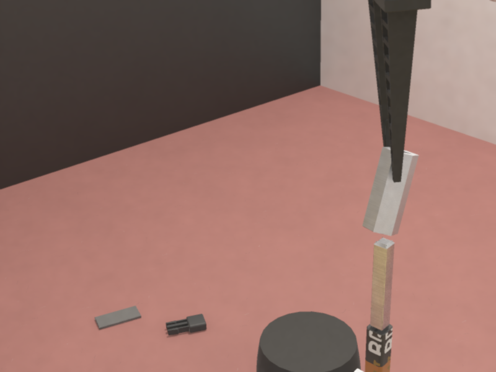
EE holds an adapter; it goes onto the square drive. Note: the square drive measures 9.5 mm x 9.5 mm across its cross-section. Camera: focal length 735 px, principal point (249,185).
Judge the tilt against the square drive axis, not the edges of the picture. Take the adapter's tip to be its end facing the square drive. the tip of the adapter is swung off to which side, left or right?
left

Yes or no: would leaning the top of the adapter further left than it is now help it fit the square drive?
yes

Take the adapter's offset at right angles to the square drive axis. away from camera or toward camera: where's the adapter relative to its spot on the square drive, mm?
toward camera, 4.5 mm

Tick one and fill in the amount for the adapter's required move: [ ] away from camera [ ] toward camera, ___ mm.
Away from camera, 4.5 mm

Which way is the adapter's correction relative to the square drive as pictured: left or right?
Right

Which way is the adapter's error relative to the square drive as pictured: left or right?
Left

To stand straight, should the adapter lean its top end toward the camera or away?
toward

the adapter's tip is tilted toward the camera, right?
yes
